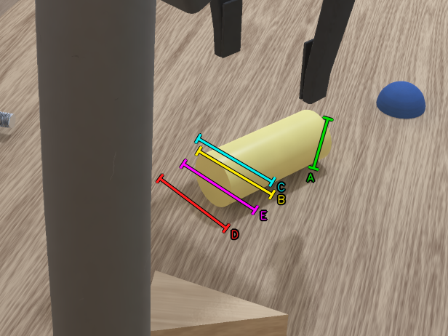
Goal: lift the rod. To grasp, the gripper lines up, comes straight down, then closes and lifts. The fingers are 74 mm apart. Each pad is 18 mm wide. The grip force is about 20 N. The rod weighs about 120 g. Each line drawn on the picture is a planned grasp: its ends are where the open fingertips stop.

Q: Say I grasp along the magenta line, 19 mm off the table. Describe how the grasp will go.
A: It's held firmly, and lifts cleanly.
